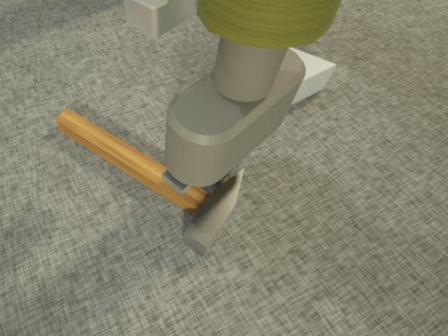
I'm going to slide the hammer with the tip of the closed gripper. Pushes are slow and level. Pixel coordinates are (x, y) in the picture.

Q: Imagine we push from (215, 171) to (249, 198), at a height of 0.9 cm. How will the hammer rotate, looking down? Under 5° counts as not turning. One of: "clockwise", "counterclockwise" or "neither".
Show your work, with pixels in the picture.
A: In the picture, it goes mostly right.
The center of mass is at (202, 206).
The push's line passes above the center of mass.
Pushing right, above the center of mass, turns it clockwise.
Answer: clockwise
